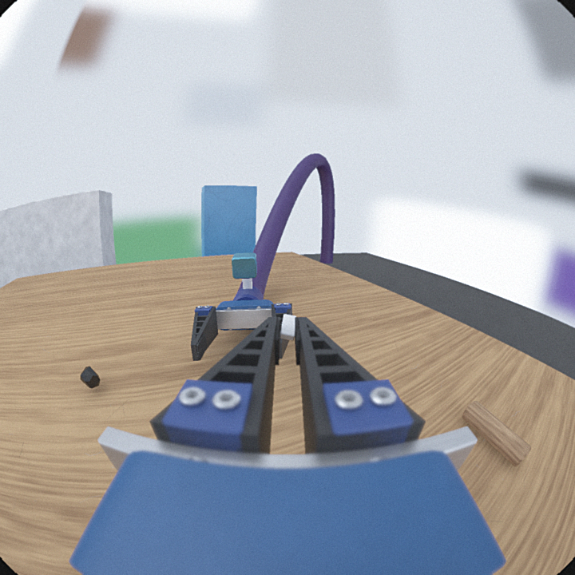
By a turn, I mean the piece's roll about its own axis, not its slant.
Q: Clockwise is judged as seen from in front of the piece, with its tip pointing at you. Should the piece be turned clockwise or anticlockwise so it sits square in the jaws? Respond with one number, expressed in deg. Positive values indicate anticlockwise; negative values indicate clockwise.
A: -11
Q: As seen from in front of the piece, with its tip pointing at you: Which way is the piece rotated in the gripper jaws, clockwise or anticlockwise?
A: anticlockwise
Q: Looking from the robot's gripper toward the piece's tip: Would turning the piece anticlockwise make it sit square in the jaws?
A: yes
